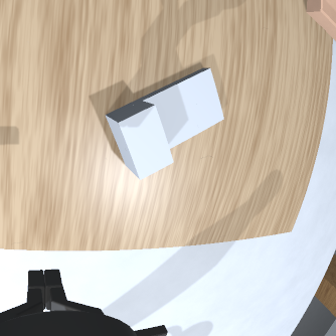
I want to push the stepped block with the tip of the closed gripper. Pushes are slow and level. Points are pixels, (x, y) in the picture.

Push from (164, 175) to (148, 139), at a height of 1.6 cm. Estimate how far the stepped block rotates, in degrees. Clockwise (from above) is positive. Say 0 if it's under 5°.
26
